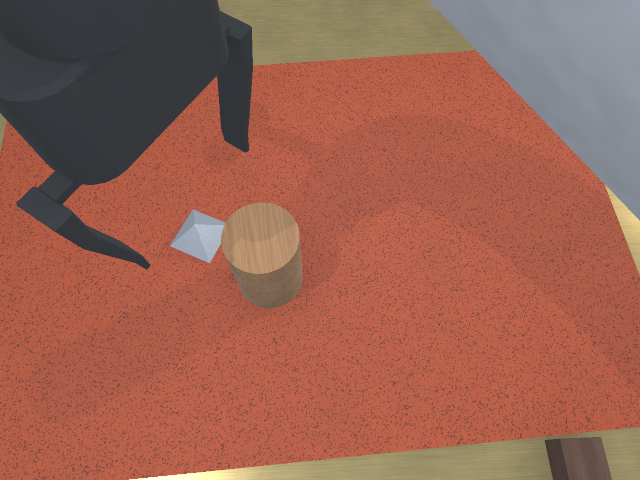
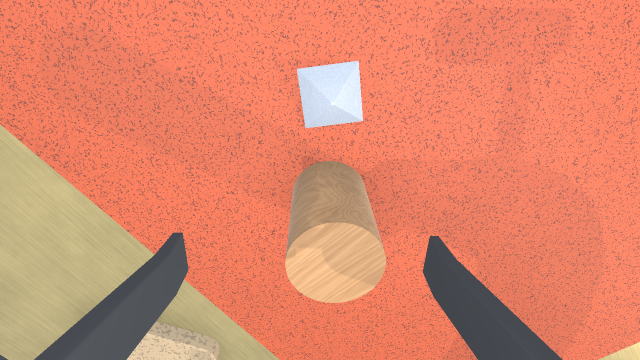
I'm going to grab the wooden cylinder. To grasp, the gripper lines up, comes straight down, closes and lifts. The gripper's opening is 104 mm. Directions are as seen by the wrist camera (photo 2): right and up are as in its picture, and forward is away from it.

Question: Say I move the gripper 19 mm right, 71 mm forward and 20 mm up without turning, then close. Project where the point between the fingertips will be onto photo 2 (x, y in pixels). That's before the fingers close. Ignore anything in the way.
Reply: (341, 199)

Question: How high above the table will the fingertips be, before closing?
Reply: 62 mm

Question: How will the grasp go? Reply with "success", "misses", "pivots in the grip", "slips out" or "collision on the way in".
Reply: slips out

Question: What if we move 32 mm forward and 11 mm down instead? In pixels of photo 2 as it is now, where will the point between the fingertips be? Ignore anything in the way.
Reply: (309, 261)

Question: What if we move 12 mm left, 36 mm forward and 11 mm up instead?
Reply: (287, 219)

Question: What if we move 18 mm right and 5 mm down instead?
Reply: (347, 265)

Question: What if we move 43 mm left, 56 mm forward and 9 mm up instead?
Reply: (238, 218)

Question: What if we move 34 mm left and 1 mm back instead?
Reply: (227, 254)

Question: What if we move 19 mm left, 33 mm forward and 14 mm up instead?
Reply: (272, 214)

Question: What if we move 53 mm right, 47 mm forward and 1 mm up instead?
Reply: (403, 233)
